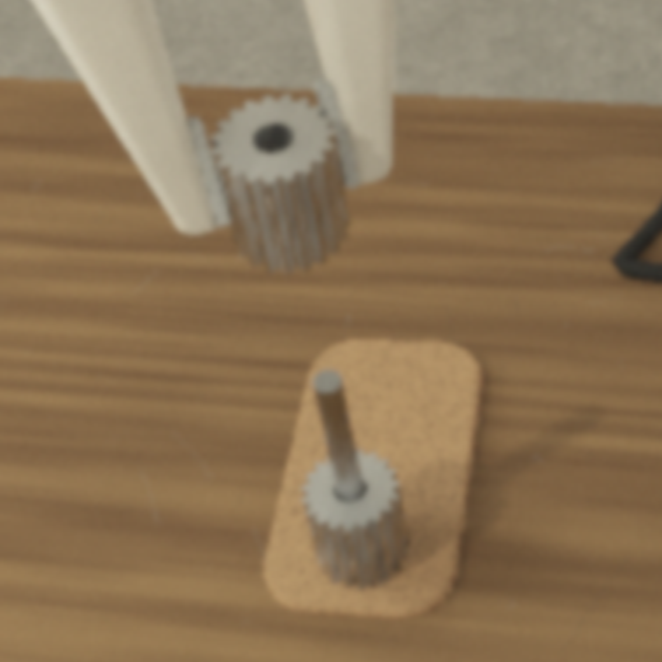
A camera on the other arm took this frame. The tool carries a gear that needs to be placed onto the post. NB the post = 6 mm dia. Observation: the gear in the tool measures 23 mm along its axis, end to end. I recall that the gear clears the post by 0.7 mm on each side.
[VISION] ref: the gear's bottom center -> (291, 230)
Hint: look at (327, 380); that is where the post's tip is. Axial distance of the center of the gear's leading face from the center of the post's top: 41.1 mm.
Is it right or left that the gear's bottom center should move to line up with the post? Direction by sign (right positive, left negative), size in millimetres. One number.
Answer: +0.6
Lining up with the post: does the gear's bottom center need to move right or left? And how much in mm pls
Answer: Right, 0.6 mm
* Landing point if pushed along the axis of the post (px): (323, 377)
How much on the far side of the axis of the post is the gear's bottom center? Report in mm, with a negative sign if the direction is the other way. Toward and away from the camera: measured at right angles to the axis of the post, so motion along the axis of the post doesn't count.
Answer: +1.2
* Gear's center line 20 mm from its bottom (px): (276, 152)
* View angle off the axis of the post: 40.8°
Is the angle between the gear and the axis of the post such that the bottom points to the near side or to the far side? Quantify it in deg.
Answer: Far side, 3.7°
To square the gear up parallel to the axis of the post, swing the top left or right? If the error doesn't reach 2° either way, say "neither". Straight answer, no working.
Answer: neither
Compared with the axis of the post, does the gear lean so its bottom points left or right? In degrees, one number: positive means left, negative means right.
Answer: +0.5
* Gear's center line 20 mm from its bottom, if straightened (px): (273, 147)
